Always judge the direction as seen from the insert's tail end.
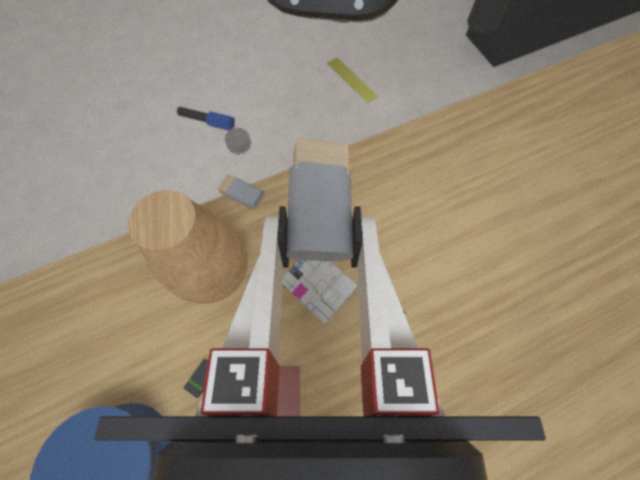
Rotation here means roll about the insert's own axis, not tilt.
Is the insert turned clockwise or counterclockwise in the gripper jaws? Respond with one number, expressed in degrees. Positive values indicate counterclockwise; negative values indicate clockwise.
-11
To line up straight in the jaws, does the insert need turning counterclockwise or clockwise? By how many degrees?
11 degrees counterclockwise
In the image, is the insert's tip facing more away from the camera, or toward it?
away
